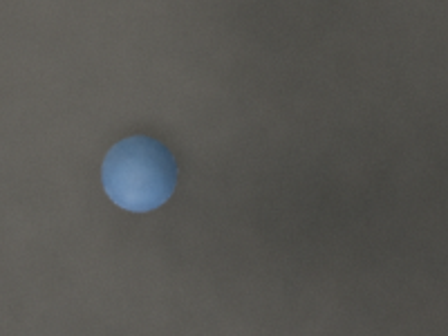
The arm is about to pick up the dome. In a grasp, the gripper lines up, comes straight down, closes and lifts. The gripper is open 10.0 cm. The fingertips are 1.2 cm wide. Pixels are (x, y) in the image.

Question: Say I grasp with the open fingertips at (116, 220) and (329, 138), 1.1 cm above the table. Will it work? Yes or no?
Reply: No
